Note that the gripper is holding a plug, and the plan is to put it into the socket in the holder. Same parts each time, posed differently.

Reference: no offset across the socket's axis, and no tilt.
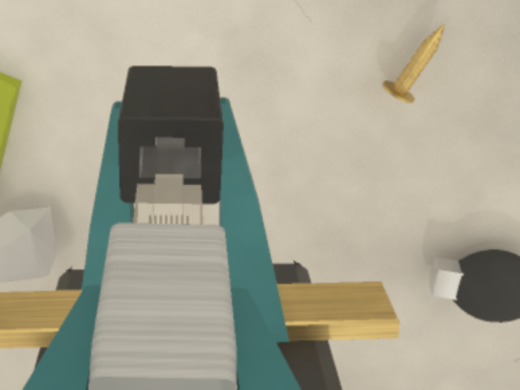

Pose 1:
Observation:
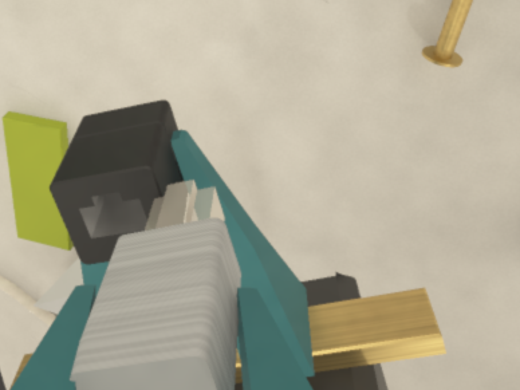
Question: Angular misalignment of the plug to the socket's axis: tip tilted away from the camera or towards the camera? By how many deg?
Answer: 6 deg away

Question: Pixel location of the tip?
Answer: (189, 207)

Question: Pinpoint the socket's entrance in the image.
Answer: (114, 218)

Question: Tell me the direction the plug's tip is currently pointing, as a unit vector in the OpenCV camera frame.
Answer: [0.14, -0.33, 0.93]

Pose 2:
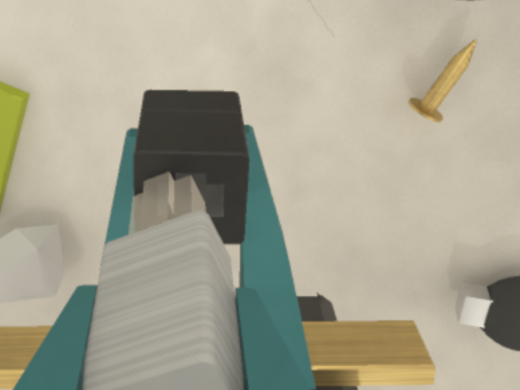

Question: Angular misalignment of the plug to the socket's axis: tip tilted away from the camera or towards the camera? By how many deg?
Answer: 0 deg

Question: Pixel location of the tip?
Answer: (169, 199)

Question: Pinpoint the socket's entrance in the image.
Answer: (190, 200)

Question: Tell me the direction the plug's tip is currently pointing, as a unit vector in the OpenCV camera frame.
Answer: [0.02, -0.40, 0.92]

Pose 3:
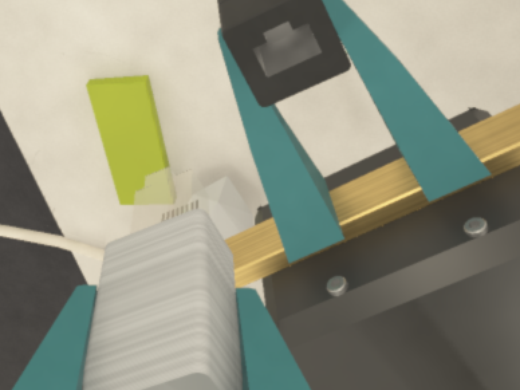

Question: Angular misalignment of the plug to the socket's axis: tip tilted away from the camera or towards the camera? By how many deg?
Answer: 2 deg towards

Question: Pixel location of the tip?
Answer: (171, 192)

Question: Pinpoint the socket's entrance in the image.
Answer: (287, 50)

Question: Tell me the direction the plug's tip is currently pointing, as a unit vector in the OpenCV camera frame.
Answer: [0.03, -0.45, 0.89]

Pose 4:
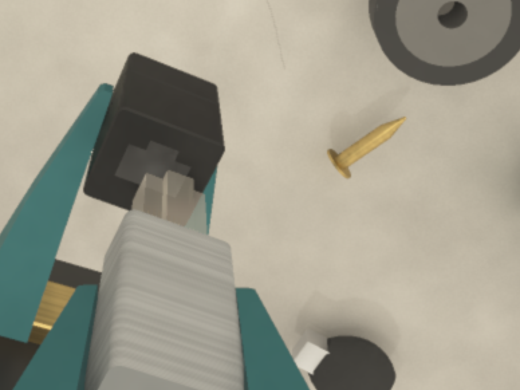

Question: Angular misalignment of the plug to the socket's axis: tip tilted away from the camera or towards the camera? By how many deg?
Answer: 1 deg towards

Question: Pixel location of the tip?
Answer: (168, 196)

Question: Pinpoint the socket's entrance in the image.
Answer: (152, 171)

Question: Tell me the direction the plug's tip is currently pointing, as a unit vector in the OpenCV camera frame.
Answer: [0.02, -0.42, 0.91]

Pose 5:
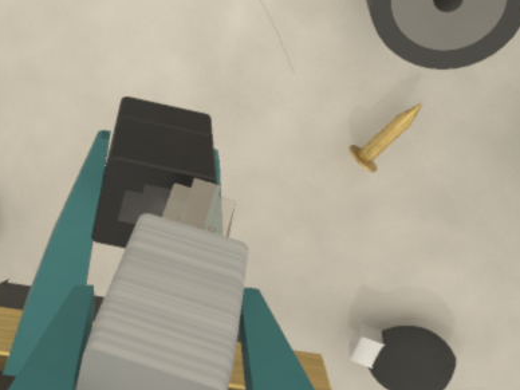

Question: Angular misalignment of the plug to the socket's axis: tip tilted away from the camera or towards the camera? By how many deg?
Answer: 3 deg away

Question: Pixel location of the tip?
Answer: (201, 206)

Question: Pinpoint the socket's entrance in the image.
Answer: (152, 211)

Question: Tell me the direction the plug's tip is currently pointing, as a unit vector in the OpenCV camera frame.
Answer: [0.20, -0.34, 0.92]

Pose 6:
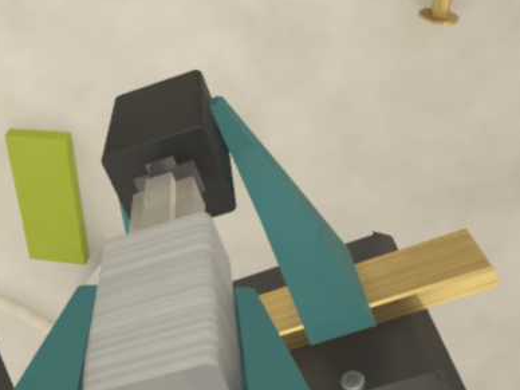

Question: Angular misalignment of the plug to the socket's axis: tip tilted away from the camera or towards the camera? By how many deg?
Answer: 0 deg

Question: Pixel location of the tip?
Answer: (169, 199)

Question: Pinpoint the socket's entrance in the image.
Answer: (169, 185)

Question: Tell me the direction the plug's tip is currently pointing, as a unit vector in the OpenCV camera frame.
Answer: [0.02, -0.40, 0.92]

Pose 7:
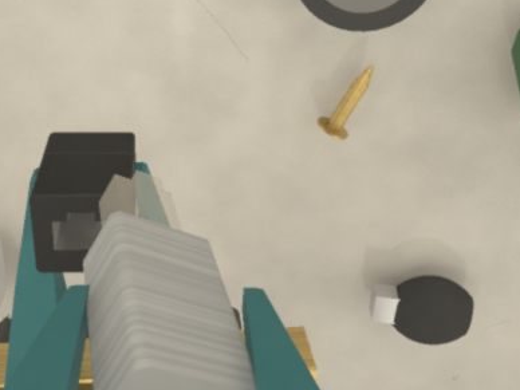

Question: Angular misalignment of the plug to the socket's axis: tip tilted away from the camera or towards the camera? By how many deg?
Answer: 0 deg

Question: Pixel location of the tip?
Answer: (135, 197)

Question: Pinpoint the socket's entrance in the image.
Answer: (82, 235)

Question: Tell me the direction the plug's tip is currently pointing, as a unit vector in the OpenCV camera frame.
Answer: [-0.17, -0.42, 0.89]
